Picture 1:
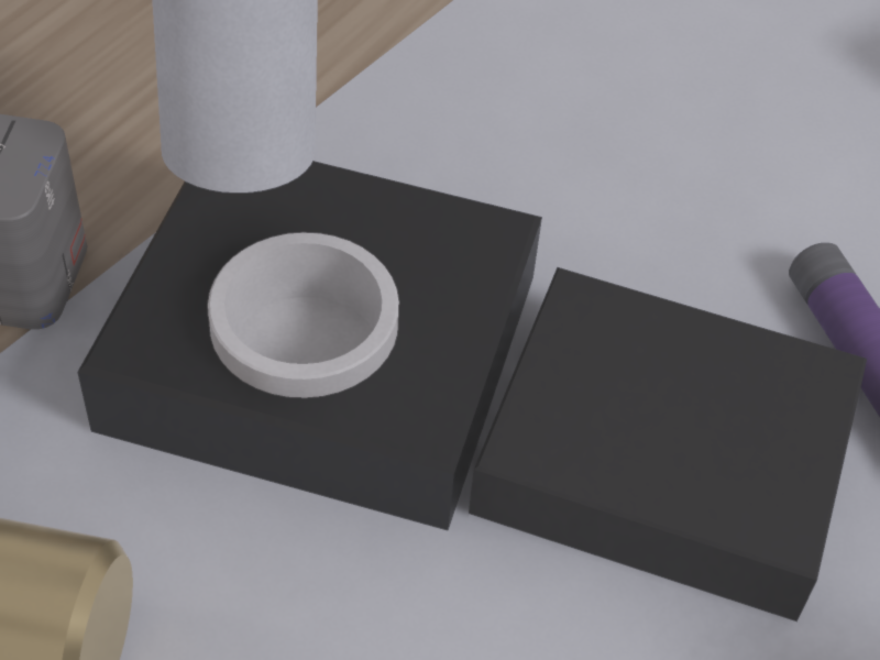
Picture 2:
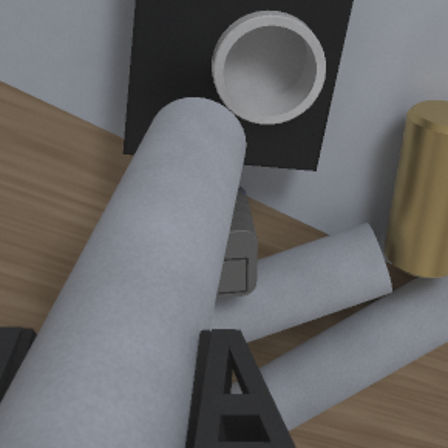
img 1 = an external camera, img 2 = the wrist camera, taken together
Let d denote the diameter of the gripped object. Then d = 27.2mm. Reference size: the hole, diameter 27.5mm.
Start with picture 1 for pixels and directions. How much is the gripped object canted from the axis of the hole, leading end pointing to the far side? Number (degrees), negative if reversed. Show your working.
Leading end at [238, 148]
20 mm back along its center line: [236, 49]
If it were straight, that would be at [232, 63]
The difference has a component of 15.5 px to the far side
At about 3.96 px/mm, that's 15.5 / 3.96 = 3.9 mm
Its tail end leans asin(3.9 / 20) = 11° that way, so its leading end points to the near side
So: -11
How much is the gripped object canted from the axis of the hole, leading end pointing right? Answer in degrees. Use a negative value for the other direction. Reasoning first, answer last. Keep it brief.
Leading end at [238, 148]
20 mm back along its center line: [236, 49]
If it were straight, that would be at [232, 63]
The difference has a component of 4.8 px right
At about 5.97 px/mm, that's 4.8 / 5.97 = 0.8 mm
Its tail end leans asin(0.8 / 20) = 2° that way, so its leading end points left
So: -2
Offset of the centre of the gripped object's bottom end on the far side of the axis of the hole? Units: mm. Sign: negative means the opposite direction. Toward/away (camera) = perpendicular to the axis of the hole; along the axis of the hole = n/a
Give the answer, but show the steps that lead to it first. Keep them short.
Picture 1: leading end at [238, 148], hole at [303, 301]
Picture 2: leading end at [197, 142], hole at [270, 72]
Let g be the gap along the axis, d the offset away from picture 1's camera, and s the offset to the right in picture 1
s ≈ -9.9 mm
In picture 1 it looks 27.6 mm out along the axis: 0.64 g + 0.77 d + 0.02 s = 27.6
In picture 2 it looks -26.8 mm across the axis (right is positive): -0.98 d + 0.18 s = -26.8
Solving: g = 12.7 mm, d = 25.5 mm
So: 25.5
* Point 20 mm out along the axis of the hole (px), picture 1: [301, 224]
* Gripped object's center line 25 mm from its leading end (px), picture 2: [182, 185]
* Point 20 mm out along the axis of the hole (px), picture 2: [281, 96]
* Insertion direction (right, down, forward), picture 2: [-0.20, -0.45, 0.87]
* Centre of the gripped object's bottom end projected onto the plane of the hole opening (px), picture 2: [195, 125]
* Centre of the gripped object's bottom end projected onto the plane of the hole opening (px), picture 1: [242, 199]
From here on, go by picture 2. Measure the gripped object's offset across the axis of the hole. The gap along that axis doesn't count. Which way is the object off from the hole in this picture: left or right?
left
